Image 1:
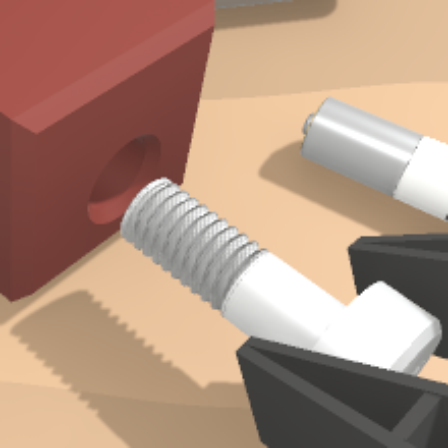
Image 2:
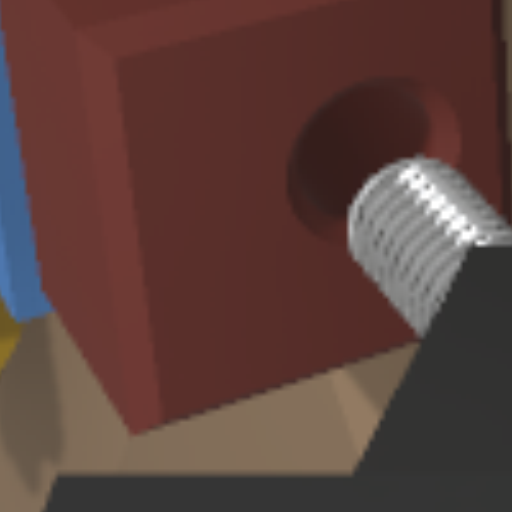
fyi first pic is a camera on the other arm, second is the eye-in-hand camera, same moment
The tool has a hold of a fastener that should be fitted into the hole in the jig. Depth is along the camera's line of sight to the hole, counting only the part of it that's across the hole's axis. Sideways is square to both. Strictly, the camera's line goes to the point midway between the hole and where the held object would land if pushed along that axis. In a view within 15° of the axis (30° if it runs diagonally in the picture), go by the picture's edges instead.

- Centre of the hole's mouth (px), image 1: [125, 179]
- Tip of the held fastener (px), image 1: [145, 208]
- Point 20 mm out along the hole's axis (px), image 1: [244, 266]
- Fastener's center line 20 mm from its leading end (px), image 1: [268, 300]
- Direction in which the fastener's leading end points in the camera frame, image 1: [-0.68, -0.54, 0.50]
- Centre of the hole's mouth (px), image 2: [374, 161]
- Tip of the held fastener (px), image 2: [405, 213]
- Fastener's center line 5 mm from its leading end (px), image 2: [433, 245]
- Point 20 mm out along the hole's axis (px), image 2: [491, 289]
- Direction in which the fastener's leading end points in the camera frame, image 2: [-0.50, -0.39, 0.78]
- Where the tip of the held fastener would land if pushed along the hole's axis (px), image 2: [377, 182]
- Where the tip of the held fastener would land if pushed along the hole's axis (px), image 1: [116, 186]
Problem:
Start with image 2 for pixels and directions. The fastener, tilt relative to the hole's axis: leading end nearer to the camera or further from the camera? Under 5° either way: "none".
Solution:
none
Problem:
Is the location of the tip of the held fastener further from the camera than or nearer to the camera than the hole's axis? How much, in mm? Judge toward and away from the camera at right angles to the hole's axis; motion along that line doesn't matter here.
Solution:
Further, 1.6 mm
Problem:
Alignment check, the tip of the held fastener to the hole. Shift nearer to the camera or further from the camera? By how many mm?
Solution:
Nearer, 1.6 mm
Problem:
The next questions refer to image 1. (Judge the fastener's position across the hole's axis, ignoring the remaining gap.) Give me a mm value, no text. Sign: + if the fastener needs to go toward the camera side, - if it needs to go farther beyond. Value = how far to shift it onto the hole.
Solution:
-1.1
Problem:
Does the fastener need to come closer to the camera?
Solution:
No.
